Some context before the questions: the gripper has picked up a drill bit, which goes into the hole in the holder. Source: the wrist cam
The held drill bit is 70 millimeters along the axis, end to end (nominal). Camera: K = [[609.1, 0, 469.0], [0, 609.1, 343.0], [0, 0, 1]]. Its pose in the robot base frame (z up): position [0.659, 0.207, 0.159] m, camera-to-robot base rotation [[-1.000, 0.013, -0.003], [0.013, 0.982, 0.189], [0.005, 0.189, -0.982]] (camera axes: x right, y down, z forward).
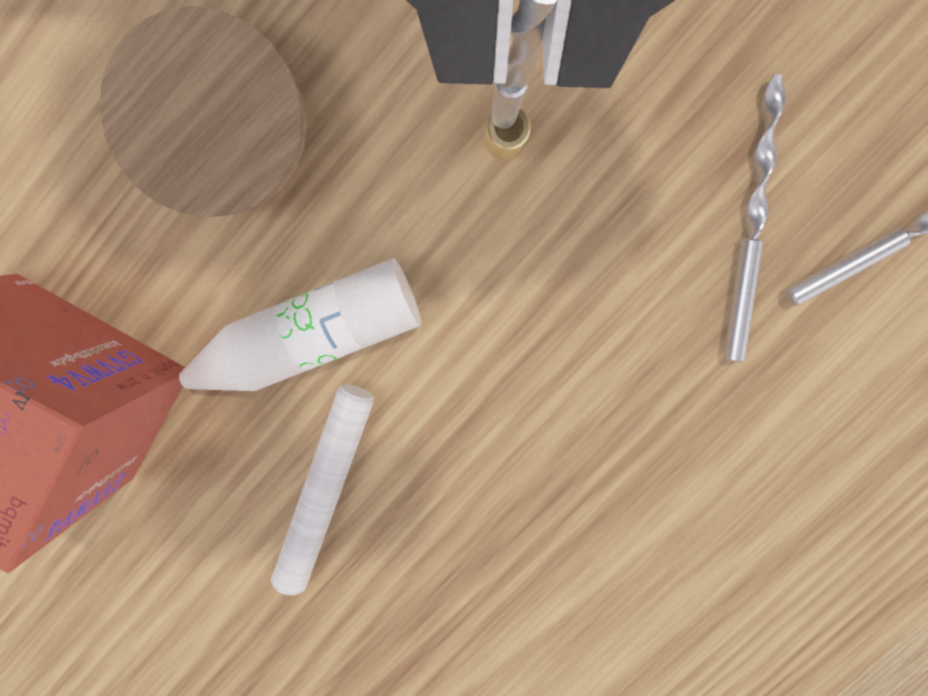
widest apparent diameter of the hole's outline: 31 px
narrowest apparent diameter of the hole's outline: 29 px
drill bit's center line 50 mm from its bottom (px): (520, 46)
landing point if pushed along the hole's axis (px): (503, 117)
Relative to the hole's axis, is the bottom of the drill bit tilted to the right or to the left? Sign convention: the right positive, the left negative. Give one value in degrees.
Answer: 1
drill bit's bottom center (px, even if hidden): (503, 116)
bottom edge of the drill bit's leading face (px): (503, 126)
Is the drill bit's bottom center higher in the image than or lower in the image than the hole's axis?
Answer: higher
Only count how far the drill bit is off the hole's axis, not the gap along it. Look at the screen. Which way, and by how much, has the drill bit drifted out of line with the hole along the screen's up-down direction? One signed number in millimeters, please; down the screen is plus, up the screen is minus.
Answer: -2 mm
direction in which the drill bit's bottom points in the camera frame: [0.01, -0.18, 0.98]
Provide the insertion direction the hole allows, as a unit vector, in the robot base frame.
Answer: [0.00, 0.00, -1.00]
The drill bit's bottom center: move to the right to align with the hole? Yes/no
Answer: yes
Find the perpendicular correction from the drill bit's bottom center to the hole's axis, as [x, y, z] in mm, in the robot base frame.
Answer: [-1.2, 2.0, 0.0]
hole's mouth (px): (509, 126)
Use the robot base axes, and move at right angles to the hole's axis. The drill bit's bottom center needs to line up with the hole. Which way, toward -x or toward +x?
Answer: -x
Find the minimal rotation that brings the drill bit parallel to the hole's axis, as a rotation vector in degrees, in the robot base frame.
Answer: [0, -1, 0]
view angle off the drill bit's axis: 10 degrees
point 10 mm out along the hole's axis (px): (512, 118)
